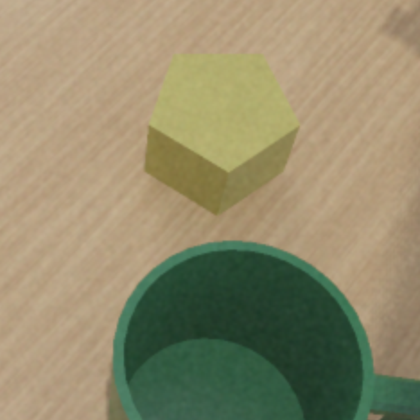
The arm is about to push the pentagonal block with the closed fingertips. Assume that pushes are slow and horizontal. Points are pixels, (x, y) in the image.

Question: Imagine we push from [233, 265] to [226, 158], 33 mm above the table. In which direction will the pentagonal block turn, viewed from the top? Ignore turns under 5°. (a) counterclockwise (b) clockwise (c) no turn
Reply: c
